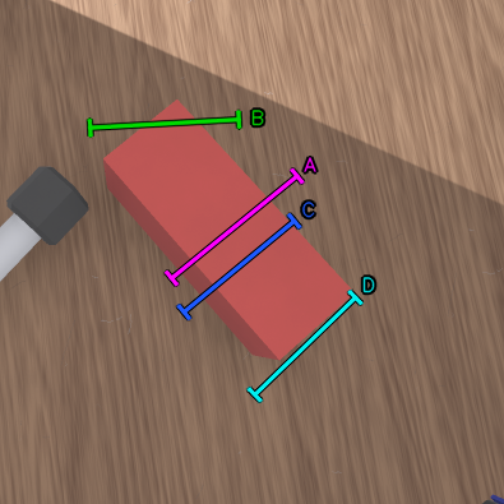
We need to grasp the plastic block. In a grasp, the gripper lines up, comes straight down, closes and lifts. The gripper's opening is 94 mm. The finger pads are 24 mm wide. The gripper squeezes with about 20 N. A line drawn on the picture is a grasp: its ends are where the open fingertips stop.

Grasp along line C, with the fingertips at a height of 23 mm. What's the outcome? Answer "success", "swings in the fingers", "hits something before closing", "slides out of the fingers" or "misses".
success
